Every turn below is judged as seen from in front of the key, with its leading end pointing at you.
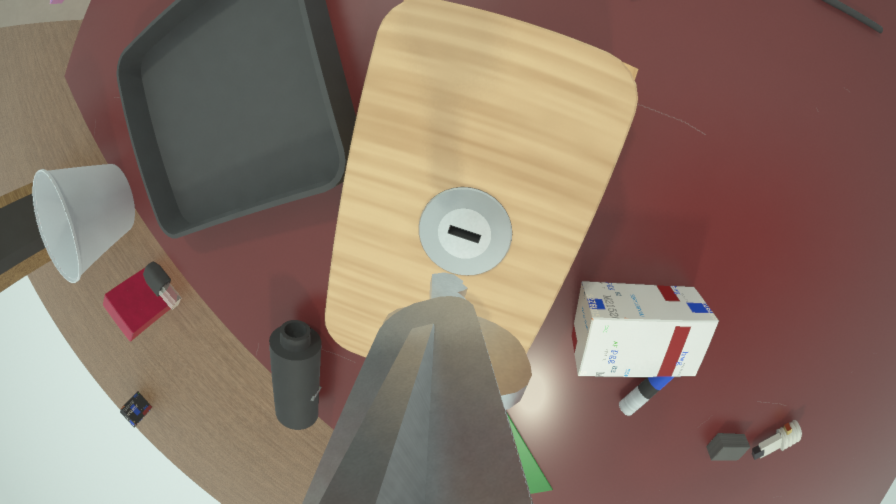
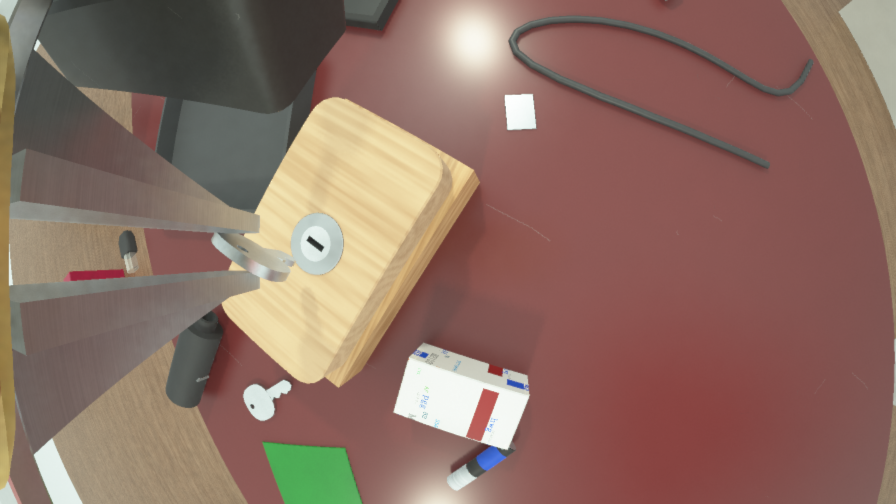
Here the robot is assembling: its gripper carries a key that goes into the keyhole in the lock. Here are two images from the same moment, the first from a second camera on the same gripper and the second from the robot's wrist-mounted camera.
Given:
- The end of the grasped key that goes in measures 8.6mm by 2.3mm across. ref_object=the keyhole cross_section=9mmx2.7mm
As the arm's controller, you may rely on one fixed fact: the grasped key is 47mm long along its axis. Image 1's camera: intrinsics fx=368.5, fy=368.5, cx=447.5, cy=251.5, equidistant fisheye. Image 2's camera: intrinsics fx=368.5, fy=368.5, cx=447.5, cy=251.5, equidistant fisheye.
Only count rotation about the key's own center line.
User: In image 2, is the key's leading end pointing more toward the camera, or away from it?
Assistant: Away
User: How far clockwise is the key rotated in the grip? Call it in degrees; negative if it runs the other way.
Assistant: -31
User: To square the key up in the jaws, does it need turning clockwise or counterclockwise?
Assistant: Clockwise
